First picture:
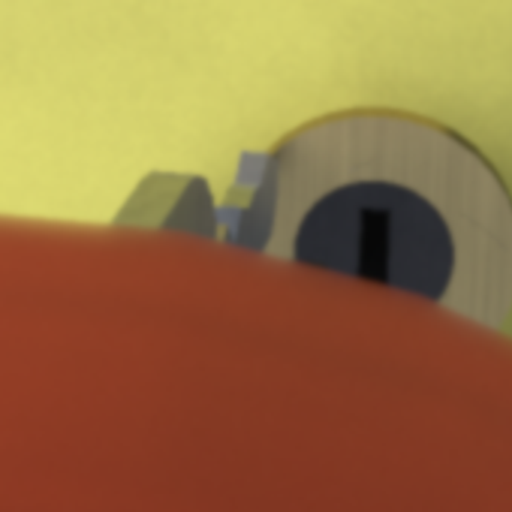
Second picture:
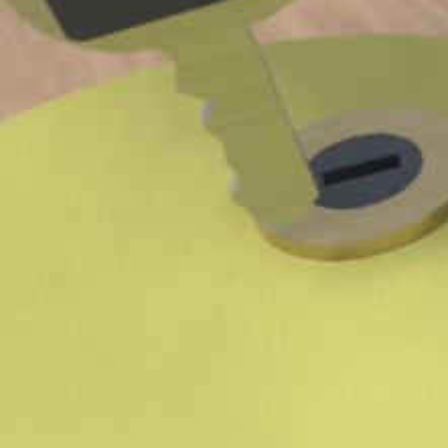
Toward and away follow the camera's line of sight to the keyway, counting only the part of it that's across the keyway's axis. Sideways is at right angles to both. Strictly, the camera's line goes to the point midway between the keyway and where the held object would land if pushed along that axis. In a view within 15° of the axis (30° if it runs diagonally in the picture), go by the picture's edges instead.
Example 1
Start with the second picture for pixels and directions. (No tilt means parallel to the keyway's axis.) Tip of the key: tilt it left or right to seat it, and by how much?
Left by 2°

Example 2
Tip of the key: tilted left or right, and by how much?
Right by 2°

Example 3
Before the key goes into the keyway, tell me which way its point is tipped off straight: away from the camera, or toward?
Away

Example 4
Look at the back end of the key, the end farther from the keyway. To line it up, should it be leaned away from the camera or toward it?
Away

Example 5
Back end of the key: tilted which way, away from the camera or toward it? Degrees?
Toward the camera, 7°

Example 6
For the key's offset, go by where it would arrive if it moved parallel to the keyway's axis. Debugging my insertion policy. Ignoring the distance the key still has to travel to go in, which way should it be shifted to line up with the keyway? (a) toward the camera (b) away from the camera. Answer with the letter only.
b

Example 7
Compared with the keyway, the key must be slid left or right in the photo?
Right

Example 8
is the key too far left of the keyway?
yes
